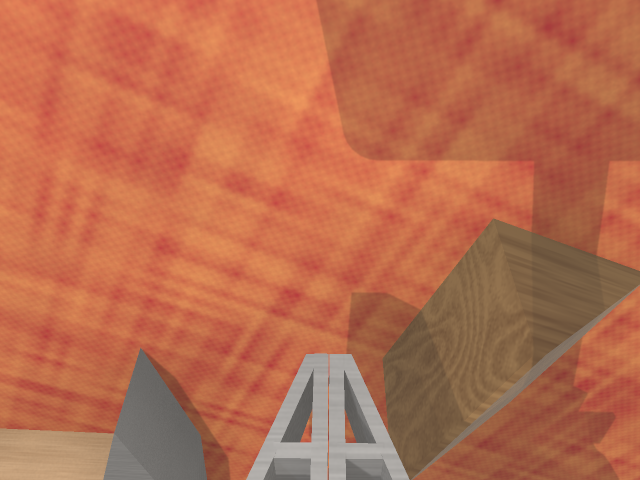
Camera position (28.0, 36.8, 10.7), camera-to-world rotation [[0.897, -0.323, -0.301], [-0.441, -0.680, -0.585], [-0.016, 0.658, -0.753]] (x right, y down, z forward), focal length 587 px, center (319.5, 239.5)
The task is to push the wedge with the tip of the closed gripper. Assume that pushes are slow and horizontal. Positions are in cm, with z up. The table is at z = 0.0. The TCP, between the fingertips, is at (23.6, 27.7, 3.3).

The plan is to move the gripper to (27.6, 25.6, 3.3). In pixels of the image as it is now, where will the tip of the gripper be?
(544, 376)

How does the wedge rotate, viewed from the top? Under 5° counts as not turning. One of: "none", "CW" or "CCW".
CW

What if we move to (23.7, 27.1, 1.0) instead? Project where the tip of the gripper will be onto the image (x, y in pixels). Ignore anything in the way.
(343, 306)

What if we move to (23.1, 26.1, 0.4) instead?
(338, 320)
